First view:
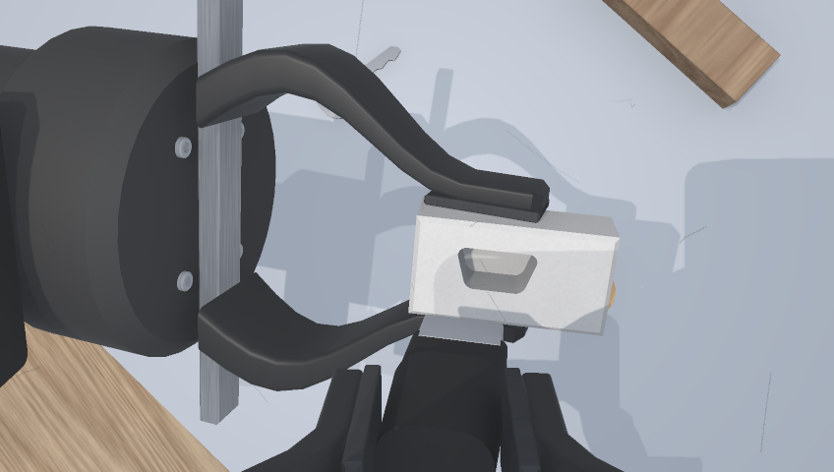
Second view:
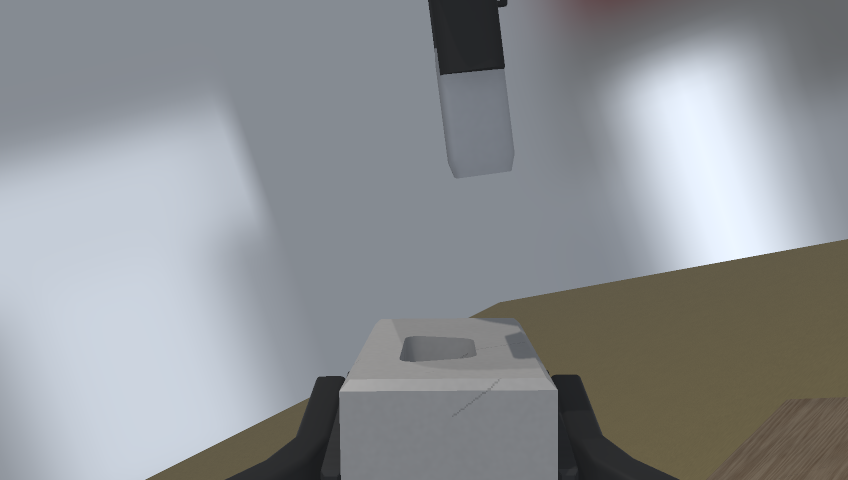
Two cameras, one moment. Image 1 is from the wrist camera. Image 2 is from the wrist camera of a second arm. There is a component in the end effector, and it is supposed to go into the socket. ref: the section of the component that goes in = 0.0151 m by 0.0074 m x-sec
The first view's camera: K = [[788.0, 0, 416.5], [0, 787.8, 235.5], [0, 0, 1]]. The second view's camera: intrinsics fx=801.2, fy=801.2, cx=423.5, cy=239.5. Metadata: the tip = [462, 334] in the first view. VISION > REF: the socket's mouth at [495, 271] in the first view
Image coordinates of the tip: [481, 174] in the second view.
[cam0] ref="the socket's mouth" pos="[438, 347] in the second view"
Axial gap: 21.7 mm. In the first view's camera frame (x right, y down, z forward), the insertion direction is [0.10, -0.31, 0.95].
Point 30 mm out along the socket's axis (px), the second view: [435, 109]
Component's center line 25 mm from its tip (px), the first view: [451, 383]
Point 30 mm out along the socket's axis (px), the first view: [494, 330]
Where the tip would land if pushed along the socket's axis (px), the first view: [467, 291]
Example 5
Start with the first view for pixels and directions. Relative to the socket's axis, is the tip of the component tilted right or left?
Right
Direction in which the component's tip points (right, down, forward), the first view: [0.13, -0.19, 0.97]
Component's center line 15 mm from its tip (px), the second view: [465, 46]
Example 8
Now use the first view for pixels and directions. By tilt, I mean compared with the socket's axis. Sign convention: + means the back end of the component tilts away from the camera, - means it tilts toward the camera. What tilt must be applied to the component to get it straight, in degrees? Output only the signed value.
+7
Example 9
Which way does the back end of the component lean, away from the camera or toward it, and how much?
Toward the camera, 7 degrees.
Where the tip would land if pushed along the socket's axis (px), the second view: [483, 356]
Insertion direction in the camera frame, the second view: [0.01, 1.00, 0.06]
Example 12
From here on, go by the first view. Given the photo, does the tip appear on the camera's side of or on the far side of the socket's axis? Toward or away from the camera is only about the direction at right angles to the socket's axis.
Far side
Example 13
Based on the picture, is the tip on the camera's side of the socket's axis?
No
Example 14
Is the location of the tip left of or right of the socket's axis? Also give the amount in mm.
5.8 mm left
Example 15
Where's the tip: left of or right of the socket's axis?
Left
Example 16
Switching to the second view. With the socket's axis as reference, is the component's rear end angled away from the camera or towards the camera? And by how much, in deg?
2° towards
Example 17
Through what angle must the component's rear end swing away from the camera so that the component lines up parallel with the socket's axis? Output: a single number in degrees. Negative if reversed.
+2
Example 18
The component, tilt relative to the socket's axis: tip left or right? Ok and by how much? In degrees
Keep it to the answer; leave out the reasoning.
7° right
